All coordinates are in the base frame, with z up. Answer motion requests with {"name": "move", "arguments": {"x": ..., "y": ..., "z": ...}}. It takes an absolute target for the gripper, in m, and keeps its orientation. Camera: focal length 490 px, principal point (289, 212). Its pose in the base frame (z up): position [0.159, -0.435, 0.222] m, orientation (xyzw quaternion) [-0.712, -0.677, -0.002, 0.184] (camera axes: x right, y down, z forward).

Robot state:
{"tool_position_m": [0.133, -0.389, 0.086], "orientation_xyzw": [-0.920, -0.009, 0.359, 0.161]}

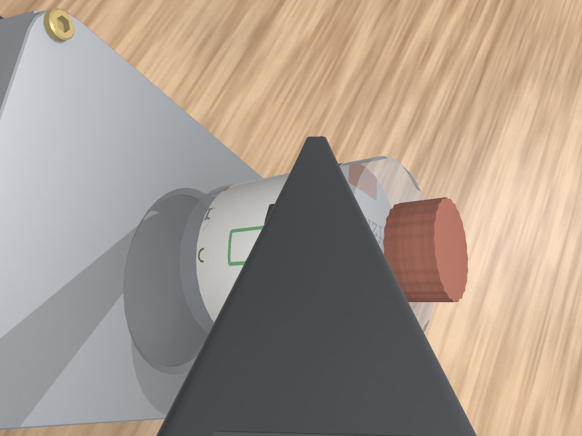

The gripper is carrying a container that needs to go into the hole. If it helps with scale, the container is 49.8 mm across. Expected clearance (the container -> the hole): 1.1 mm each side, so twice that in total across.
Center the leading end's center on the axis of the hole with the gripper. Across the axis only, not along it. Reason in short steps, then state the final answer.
Now at [0.133, -0.389, 0.086]
Move by [0.006, -0.007, 0.007]
x: 0.133 + 0.006 = 0.139
y: -0.389 - 0.007 = -0.396
z: 0.086 + 0.007 = 0.093
Final answer: {"name": "move", "arguments": {"x": 0.139, "y": -0.396, "z": 0.093}}
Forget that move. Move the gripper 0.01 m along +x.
{"name": "move", "arguments": {"x": 0.143, "y": -0.389, "z": 0.086}}
